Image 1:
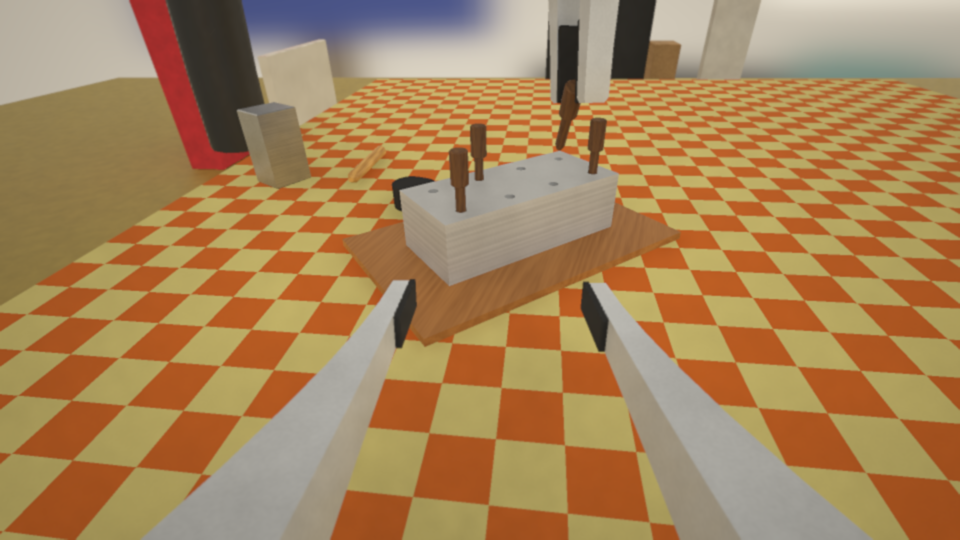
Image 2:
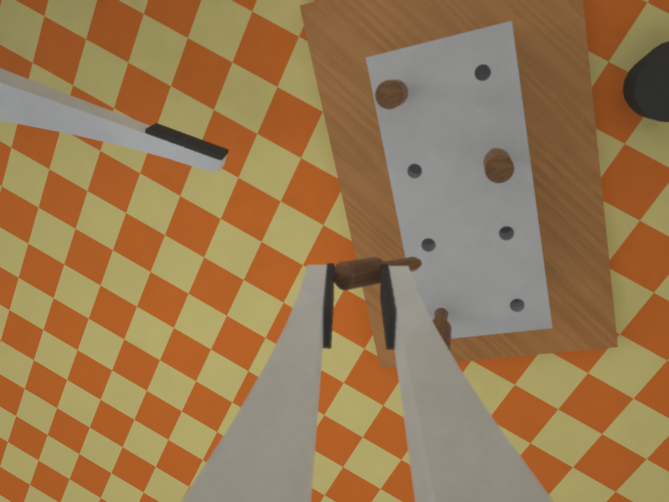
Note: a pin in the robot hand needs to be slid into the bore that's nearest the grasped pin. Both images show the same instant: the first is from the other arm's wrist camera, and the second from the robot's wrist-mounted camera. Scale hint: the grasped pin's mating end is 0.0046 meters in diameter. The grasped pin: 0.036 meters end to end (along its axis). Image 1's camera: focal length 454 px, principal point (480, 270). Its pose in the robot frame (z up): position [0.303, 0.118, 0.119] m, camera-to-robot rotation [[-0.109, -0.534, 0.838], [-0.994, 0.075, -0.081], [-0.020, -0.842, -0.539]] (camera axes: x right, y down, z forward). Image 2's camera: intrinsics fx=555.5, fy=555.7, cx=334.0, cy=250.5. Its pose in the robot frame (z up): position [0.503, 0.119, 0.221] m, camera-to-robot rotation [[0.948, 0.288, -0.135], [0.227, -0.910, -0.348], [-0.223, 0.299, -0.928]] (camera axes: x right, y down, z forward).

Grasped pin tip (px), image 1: (559, 148)
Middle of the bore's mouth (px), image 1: (553, 183)
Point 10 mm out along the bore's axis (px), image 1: (554, 164)
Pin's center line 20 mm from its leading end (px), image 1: (567, 116)
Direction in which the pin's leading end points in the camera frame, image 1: [-0.02, 0.44, 0.90]
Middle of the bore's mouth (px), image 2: (428, 245)
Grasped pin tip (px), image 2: (418, 262)
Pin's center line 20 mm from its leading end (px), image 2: (379, 269)
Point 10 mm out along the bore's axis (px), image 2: (426, 253)
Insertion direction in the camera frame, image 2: [0.22, -0.30, 0.93]
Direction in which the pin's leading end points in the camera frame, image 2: [0.68, -0.08, 0.73]
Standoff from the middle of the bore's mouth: 18.1 mm
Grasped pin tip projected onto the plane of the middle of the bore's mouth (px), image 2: (422, 246)
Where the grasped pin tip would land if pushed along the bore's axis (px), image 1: (556, 185)
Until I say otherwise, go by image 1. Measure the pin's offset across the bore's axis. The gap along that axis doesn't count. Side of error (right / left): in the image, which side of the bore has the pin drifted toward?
Right
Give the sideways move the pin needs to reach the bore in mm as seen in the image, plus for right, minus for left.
-1.5 mm
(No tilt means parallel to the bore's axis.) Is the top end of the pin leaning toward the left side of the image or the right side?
Right side
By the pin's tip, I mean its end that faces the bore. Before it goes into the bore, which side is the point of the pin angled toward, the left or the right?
It's angled toward the left.
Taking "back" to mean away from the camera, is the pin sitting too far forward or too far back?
too far forward
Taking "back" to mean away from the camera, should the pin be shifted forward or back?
back
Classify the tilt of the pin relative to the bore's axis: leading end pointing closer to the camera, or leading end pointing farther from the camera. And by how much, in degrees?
31 deg farther
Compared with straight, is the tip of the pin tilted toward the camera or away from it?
The tip is tilted 31° away from the camera.
